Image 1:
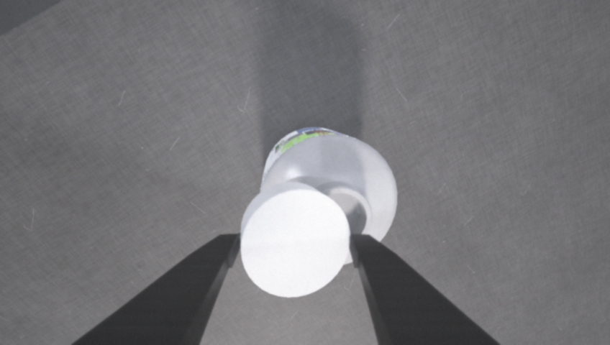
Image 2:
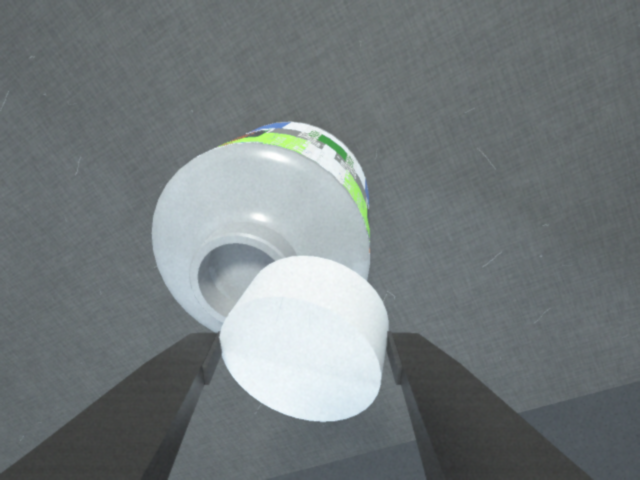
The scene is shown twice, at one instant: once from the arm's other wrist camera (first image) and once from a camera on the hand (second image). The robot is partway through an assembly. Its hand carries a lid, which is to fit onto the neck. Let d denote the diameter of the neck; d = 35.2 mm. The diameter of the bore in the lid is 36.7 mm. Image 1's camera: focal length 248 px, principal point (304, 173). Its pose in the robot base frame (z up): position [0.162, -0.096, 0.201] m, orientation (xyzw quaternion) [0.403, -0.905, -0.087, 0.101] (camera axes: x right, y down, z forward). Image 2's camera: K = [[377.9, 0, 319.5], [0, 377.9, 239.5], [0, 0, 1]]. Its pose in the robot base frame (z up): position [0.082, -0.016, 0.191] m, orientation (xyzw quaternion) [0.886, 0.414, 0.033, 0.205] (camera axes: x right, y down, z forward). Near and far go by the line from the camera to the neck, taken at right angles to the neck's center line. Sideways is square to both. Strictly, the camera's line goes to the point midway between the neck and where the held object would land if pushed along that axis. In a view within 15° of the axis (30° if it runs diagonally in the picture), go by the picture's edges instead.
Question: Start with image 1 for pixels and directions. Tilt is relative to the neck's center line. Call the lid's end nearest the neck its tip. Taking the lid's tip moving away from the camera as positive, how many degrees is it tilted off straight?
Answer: 3°

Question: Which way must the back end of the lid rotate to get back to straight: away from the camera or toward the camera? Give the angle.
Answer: Away from the camera, 3°

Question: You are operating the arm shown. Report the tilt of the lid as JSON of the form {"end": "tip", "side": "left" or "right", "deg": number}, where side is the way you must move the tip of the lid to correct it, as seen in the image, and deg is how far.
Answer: {"end": "tip", "side": "right", "deg": 10}

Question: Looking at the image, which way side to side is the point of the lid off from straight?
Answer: Left

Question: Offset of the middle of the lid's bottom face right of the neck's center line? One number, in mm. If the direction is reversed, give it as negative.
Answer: -22.9

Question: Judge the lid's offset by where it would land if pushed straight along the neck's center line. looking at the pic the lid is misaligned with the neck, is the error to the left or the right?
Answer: to the left

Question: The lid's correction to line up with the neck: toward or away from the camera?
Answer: Away

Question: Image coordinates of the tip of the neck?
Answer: (338, 220)

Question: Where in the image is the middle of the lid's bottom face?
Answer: (289, 228)

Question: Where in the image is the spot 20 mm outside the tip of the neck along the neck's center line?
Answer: (350, 240)

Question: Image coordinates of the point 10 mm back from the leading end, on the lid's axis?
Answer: (294, 236)

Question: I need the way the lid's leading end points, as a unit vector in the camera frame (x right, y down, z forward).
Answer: [-0.25, -0.13, 0.96]

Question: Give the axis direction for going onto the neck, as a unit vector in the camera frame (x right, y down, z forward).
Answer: [-0.11, -0.24, 0.96]

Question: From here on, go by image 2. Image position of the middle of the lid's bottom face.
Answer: (315, 317)

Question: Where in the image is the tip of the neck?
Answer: (241, 284)

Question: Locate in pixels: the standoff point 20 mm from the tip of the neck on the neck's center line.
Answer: (219, 321)

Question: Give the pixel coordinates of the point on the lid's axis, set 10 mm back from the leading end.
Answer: (305, 342)

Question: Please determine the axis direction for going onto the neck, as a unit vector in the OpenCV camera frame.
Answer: [0.11, -0.39, 0.91]

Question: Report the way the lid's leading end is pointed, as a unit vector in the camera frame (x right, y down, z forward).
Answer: [0.25, -0.48, 0.84]

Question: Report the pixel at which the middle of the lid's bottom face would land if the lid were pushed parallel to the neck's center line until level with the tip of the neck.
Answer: (320, 297)

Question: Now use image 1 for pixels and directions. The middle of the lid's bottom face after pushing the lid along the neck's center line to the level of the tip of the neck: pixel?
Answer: (288, 217)

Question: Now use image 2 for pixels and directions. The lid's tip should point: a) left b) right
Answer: a

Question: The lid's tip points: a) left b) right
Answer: b

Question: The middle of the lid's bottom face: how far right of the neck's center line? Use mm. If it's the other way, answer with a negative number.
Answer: 24.4

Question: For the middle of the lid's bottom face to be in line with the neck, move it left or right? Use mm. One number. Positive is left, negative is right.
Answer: 24.4
